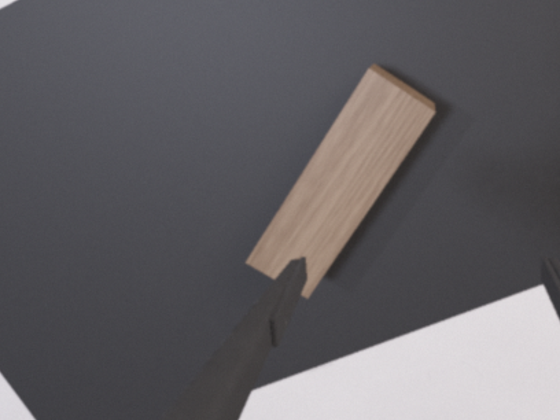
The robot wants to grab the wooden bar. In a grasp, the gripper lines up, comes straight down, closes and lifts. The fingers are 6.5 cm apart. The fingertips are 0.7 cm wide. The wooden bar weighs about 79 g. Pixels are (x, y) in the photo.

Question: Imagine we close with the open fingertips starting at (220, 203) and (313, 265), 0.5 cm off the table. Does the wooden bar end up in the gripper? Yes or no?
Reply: No
